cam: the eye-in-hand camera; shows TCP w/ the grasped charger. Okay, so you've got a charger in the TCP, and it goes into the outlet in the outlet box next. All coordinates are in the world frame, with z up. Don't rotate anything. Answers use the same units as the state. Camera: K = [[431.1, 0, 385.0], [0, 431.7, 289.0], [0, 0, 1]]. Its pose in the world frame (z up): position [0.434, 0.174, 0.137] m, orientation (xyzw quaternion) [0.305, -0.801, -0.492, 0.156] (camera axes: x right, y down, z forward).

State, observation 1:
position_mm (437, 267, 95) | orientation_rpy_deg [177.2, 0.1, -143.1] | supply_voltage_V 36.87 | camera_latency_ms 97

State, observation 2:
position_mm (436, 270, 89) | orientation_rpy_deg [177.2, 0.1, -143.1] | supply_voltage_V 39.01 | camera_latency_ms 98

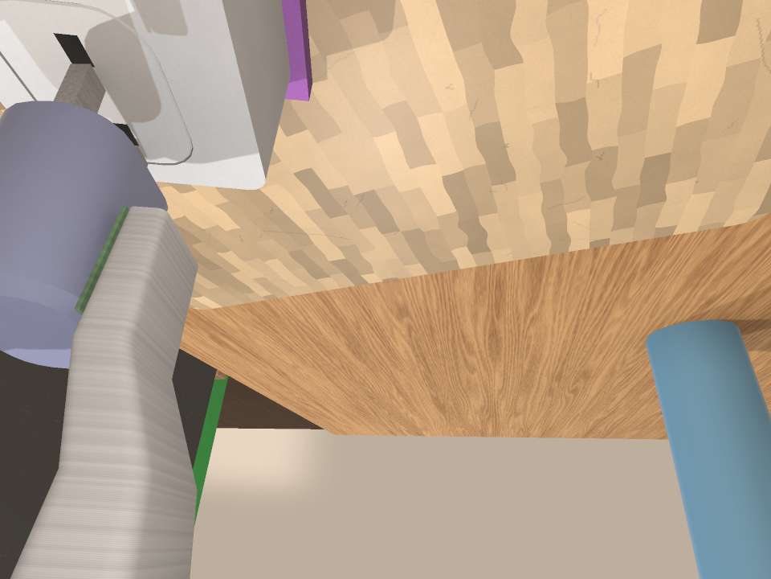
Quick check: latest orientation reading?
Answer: [177.2, 0.1, -143.1]

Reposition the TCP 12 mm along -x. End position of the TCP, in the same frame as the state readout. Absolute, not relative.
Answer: (424, 270, 89)

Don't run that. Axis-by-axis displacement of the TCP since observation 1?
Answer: (-1, 3, -6)
